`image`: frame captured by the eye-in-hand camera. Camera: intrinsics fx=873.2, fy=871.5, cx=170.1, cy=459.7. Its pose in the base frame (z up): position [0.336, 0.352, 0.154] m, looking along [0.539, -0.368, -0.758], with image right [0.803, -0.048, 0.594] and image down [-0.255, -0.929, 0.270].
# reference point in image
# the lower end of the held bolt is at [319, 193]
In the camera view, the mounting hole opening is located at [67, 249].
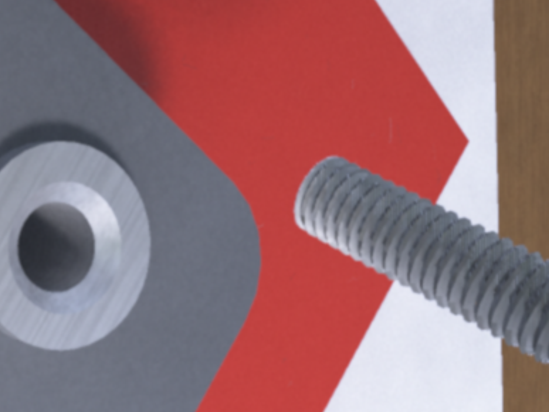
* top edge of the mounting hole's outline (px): [70, 202]
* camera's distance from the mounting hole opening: 8.8 cm
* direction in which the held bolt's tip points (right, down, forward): [-0.65, -0.55, 0.53]
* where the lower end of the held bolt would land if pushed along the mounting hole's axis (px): [248, 189]
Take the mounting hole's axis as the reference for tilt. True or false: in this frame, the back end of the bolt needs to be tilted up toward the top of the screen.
True
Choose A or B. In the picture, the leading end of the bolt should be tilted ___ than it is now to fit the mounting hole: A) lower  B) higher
A
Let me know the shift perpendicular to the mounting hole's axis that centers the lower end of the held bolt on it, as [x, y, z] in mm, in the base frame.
[-23.4, -3.7, 0.0]
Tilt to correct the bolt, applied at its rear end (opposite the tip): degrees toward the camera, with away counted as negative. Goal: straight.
10°
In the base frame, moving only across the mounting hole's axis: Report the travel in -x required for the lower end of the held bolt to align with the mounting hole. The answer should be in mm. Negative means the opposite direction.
23.4
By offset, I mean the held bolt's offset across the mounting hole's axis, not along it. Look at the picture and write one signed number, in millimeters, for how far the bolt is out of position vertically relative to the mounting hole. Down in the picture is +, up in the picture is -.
-7.8 mm
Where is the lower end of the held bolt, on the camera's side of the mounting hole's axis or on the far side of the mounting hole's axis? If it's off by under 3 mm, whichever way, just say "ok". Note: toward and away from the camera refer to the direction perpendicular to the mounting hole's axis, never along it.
far side
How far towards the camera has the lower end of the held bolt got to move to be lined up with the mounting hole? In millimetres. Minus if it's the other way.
22.4
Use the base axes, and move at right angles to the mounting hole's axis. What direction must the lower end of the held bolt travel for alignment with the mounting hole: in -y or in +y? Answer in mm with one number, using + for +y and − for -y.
-3.7
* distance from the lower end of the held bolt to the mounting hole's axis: 23.7 mm
